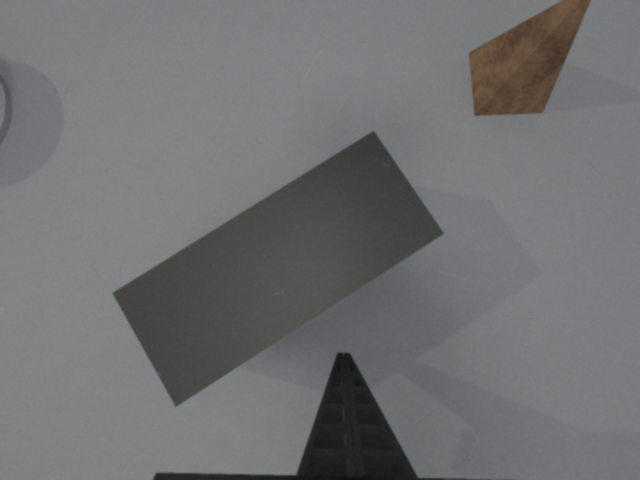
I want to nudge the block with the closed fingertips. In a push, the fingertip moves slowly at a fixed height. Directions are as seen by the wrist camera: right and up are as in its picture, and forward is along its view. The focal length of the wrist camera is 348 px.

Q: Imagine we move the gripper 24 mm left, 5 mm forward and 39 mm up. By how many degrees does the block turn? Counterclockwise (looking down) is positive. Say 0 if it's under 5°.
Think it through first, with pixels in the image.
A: The push goes from [343, 358] to [297, 281].
In the image, it goes mostly up.
The center of mass is at [287, 266].
The push's line passes through the center of mass.
Pushing up, through the center of mass, slides it with almost no turn.
Answer: 0

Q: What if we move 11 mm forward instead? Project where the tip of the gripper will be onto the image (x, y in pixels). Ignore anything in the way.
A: [342, 353]

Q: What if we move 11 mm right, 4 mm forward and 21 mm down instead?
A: [364, 396]

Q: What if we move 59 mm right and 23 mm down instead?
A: [459, 404]

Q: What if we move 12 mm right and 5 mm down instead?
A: [366, 368]

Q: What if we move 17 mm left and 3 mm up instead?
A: [310, 354]

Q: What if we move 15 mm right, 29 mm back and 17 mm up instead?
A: [383, 341]

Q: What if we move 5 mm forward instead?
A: [342, 355]
